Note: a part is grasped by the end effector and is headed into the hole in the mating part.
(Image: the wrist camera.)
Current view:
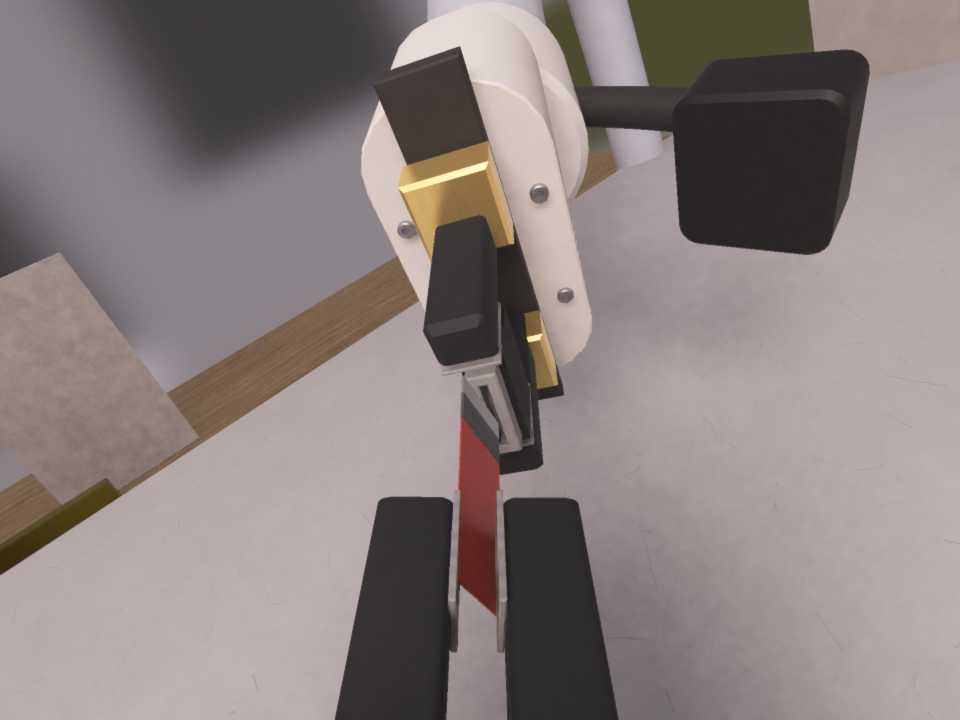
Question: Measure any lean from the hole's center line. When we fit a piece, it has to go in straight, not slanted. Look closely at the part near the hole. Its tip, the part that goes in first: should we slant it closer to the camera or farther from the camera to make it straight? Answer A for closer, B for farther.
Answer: B
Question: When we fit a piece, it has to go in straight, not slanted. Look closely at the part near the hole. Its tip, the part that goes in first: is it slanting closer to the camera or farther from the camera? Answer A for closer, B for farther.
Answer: A
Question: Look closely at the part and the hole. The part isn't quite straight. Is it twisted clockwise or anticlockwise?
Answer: anticlockwise
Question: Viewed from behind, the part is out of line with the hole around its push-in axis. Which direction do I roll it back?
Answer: Clockwise
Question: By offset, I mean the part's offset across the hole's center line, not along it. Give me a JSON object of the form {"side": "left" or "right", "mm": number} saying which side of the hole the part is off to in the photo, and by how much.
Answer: {"side": "left", "mm": 2.8}
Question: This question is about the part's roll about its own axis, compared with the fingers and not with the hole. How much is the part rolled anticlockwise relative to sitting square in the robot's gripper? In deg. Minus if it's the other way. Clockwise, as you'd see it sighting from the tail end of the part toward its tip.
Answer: 27
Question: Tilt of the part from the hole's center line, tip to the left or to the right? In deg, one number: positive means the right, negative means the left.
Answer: -4
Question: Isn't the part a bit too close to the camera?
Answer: Yes
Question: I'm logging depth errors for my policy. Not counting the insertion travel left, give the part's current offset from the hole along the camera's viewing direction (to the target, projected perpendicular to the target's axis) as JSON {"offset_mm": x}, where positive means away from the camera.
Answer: {"offset_mm": -6.7}
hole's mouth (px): (493, 417)
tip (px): (480, 401)
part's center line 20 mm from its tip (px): (480, 490)
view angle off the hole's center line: 39°
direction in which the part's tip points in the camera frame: [0.00, -0.68, 0.74]
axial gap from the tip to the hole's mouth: 0.38 cm
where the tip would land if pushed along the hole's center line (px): (482, 389)
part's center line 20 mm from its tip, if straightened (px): (472, 477)
